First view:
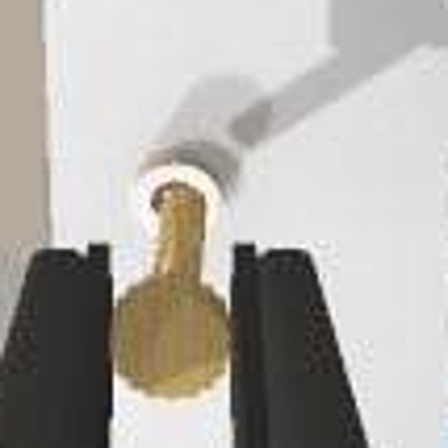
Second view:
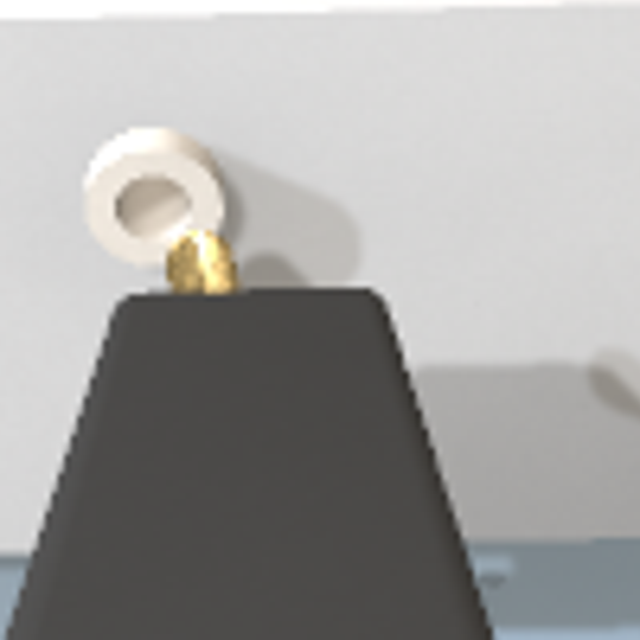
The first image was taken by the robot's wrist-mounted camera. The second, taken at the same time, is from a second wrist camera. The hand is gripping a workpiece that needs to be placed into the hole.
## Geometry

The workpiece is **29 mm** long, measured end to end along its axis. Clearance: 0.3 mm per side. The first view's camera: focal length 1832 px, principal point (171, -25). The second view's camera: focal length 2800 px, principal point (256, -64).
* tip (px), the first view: (184, 203)
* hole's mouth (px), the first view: (175, 201)
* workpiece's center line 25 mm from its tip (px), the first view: (171, 325)
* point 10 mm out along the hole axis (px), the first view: (176, 253)
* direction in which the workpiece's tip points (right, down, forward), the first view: [0.06, -0.36, 0.93]
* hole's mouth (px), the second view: (153, 208)
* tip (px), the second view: (199, 259)
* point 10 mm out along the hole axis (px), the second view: (149, 285)
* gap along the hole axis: 5.4 mm
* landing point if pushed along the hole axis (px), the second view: (201, 218)
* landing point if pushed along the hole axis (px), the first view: (184, 176)
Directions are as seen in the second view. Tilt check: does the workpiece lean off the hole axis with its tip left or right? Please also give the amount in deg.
Unclear from this view: somewhere between 31 degrees left and 1 degree left. I'd look again from closer, or from another side.
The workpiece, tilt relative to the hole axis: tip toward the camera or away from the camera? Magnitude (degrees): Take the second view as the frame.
Unclear from this view: probably between 2 degrees toward and 29 degrees away. A closer look or another angle would help.
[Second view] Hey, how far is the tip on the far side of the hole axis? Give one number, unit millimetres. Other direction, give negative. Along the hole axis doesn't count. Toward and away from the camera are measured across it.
0.7
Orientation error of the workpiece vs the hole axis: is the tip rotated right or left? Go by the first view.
right
